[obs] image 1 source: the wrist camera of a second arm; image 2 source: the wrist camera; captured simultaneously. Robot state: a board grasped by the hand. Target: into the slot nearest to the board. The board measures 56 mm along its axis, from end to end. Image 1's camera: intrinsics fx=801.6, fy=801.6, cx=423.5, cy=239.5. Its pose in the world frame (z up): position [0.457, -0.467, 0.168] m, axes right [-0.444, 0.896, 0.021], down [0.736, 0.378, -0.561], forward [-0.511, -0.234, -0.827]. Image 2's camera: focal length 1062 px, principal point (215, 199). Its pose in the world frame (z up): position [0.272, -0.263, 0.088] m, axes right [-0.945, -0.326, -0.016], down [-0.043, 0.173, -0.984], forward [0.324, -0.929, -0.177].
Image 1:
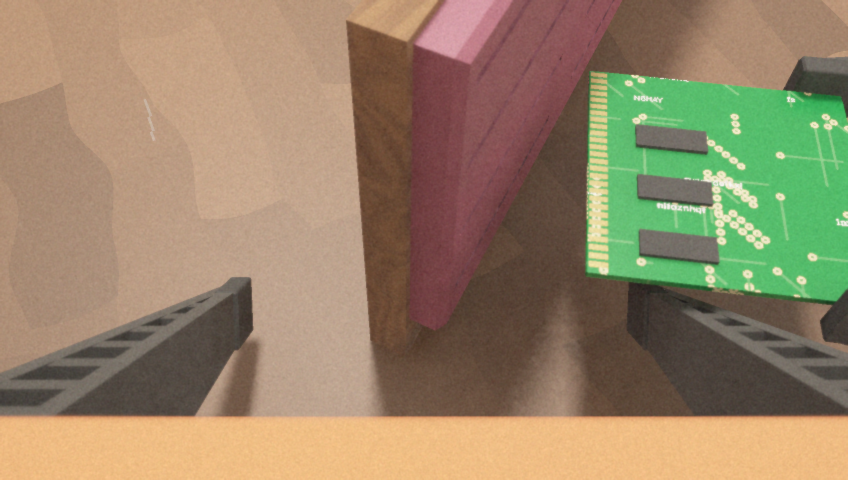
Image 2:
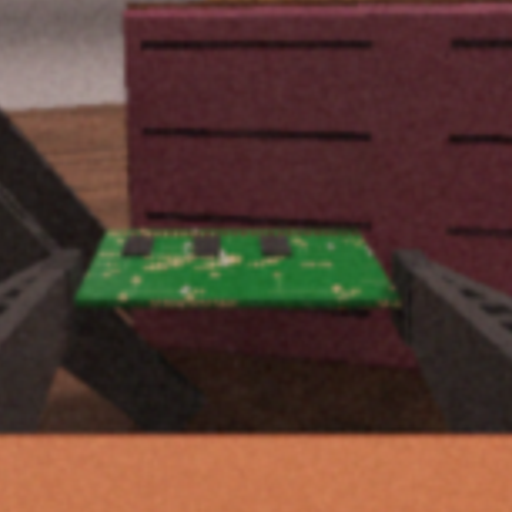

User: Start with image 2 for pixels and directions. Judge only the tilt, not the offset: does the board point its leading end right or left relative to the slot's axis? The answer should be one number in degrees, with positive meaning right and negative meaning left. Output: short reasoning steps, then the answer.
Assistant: Leading end at (232, 234)
50 mm back along its center line: (237, 293)
If it were straight, that would be at (144, 292)
The difference has a component of 87.2 px right
At about 5.35 px/mm, that's 87.2 / 5.35 = 16.3 mm
Its tail end leans asin(16.3 / 50) = 19° that way, so its leading end points left
=> -19

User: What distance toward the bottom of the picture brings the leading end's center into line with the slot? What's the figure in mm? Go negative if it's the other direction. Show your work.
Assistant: Leading end at (232, 234), slot at (254, 221)
Gap along the axis ≈ 16.3 mm
Pushed straight in, it lands at (254, 220)
Its miss has a component of 0.3 px toward the top of the picture
Scale that way ≈ 4.19 px/mm
Offset = 0.3 / 4.19 = 0.1 mm
=> 0.1

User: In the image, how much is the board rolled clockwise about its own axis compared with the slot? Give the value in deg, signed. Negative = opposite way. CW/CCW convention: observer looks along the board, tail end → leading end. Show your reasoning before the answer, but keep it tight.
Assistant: Across its leading end, its midline runs from (111, 234) to (353, 234)
Matched to the slot, that would run from (111, 236) to (353, 233)
So it's rolled about 1° clockwise
=> 1
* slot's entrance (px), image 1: (515, 137)
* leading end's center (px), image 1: (587, 164)
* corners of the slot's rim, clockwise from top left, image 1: (562, 54), (560, 61), (461, 234), (461, 228)
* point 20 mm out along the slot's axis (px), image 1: (604, 171)
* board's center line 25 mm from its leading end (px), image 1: (708, 177)
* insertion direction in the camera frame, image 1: [-0.90, -0.38, 0.23]
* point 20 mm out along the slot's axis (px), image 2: (227, 238)
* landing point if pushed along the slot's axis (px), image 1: (515, 137)

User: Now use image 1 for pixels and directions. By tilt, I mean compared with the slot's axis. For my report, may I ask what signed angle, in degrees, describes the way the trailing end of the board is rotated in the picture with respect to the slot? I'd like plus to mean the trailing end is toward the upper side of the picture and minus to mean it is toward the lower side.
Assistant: +14°

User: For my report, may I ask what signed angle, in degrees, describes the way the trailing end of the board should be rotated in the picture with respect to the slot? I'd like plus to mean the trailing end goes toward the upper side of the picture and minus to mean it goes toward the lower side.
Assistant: -14°
